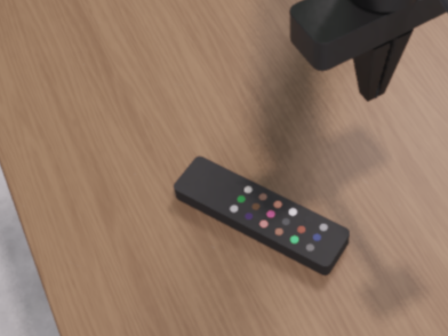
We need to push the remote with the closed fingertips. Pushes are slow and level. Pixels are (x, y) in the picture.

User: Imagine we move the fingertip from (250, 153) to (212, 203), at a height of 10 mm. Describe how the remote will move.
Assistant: It slides, and turns counterclockwise by about 25° (seen from above).

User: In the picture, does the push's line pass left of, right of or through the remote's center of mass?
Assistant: Left of it

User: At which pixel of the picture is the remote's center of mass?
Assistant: (260, 213)

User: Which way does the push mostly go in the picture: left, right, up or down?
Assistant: down
